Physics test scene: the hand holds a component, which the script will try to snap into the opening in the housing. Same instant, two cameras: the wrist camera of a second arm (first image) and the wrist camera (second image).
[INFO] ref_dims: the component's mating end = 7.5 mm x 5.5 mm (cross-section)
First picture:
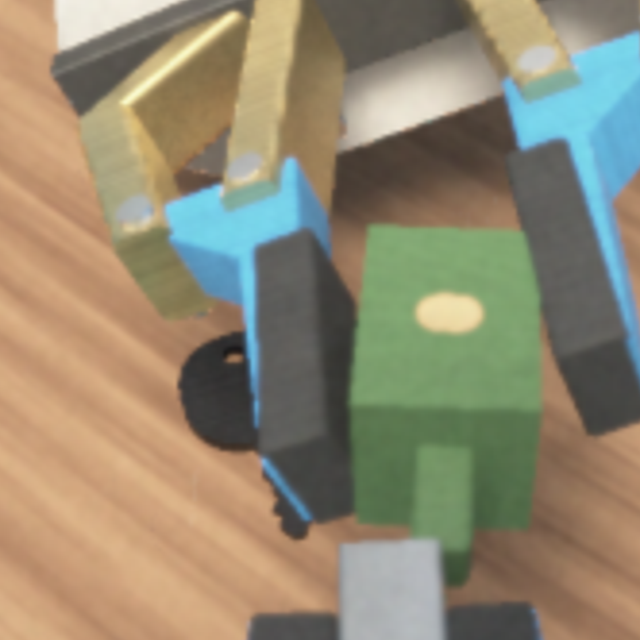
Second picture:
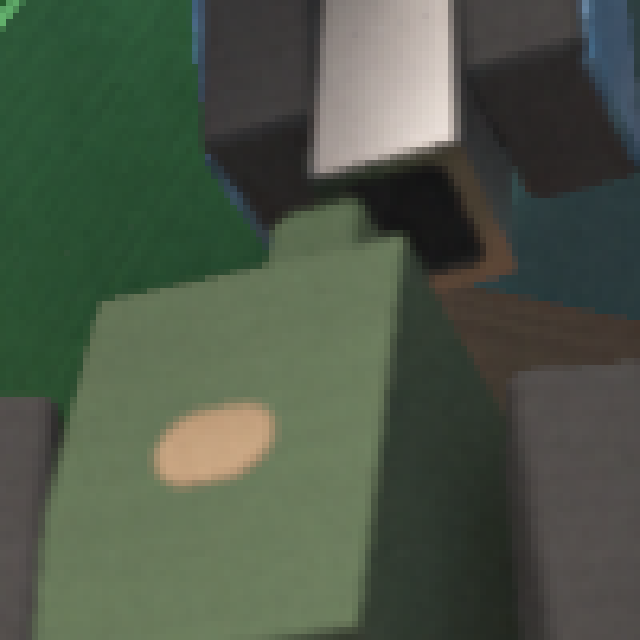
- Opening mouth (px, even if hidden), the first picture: (392, 575)
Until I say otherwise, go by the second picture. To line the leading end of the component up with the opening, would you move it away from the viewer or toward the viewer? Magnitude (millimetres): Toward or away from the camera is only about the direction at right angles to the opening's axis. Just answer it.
Toward, 1.4 mm
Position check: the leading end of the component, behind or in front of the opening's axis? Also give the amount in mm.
Behind, 1.4 mm
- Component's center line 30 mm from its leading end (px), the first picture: (449, 324)
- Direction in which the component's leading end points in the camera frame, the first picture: [-0.03, 0.69, -0.73]
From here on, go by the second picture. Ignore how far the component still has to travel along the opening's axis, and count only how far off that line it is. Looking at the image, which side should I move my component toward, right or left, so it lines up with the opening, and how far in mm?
Right, 4.1 mm
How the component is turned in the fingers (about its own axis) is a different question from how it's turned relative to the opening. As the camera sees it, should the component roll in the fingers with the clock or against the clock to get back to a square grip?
with the clock
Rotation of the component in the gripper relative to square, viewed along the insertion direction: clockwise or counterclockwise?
Counterclockwise
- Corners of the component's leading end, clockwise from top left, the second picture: (283, 216), (357, 198), (400, 273), (327, 290)
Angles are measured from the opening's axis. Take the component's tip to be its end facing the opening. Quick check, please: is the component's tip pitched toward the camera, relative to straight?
Yes
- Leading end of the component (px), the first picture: (440, 568)
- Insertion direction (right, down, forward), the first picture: [0.05, 0.68, -0.73]
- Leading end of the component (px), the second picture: (342, 245)
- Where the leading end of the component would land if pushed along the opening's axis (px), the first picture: (440, 572)
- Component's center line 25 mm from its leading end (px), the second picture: (289, 600)
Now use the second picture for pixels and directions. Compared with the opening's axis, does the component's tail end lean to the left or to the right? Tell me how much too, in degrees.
Left, 4°
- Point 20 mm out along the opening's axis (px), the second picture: (414, 495)
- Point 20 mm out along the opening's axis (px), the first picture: (387, 404)
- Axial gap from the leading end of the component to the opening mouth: 0.3 mm
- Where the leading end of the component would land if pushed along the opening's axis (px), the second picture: (342, 241)
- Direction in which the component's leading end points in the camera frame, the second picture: [0.07, -0.54, 0.84]
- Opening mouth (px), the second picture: (414, 225)
